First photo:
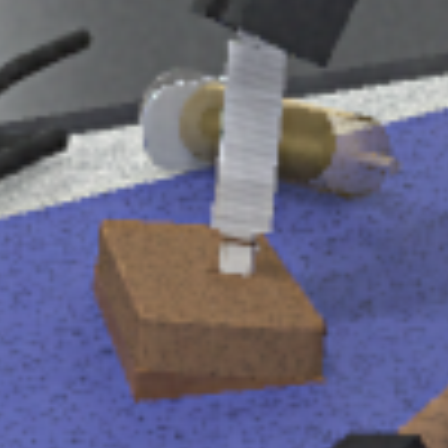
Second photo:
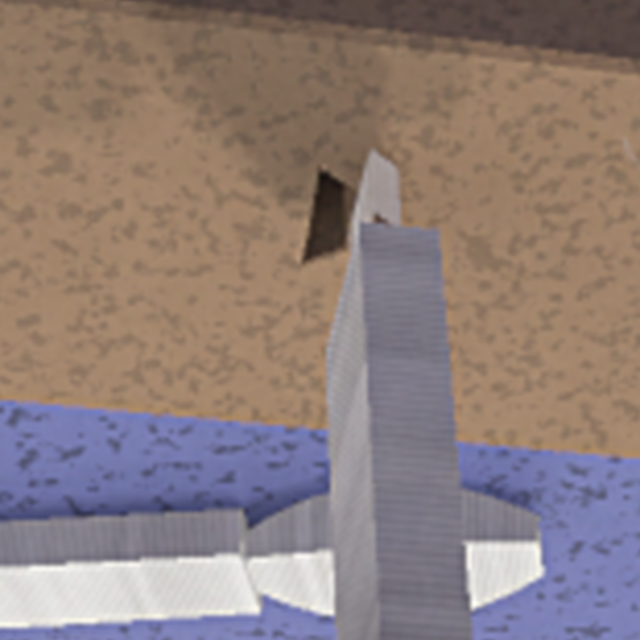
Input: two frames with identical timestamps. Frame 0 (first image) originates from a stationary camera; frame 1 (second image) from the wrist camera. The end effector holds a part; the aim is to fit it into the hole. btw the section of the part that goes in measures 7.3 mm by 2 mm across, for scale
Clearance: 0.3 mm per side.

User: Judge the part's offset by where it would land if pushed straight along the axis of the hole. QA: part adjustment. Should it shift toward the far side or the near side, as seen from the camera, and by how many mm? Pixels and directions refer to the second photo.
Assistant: Far side, 3 mm
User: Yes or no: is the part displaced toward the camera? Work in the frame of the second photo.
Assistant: Yes
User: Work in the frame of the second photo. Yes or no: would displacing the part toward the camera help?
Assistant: No
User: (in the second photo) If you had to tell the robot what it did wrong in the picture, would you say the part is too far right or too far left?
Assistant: I'd say it's too far right.
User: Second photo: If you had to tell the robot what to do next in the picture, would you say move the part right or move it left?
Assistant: I'd say move it left.
